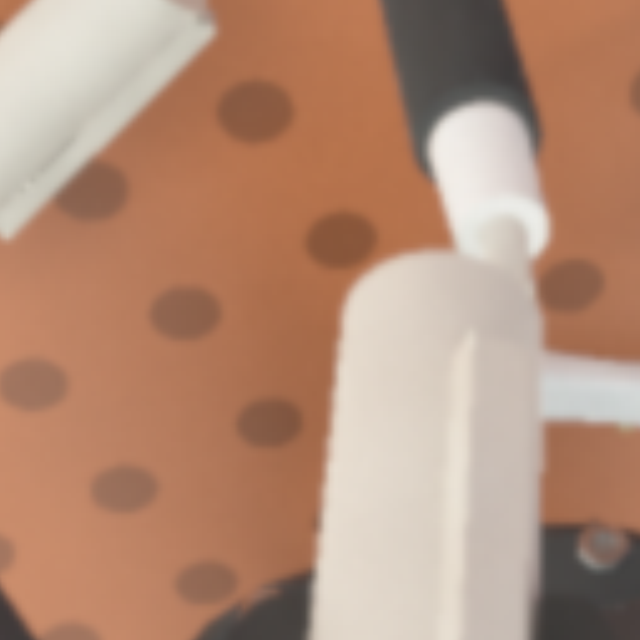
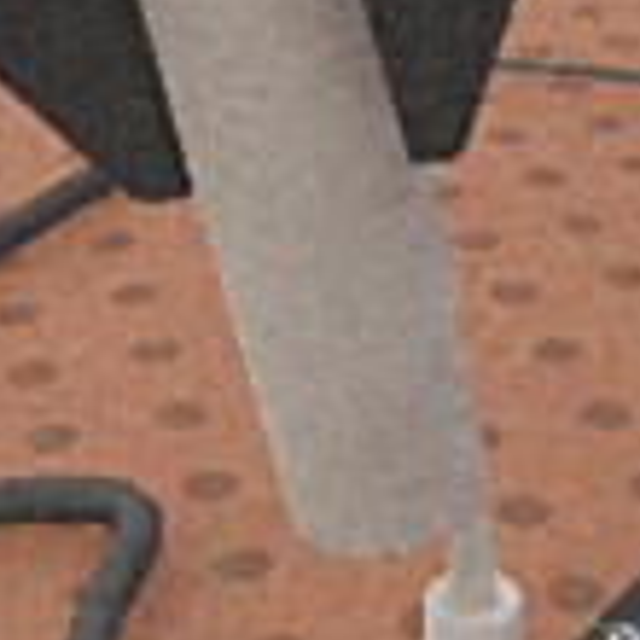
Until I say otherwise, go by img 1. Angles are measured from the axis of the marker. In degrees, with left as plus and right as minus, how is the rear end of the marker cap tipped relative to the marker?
+11°
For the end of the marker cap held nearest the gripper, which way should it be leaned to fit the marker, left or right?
right
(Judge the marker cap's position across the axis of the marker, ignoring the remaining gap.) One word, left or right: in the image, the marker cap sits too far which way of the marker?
left
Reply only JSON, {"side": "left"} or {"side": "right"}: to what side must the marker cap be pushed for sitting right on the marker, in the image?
{"side": "right"}
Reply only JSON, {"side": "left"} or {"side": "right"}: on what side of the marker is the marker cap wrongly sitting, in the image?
{"side": "left"}
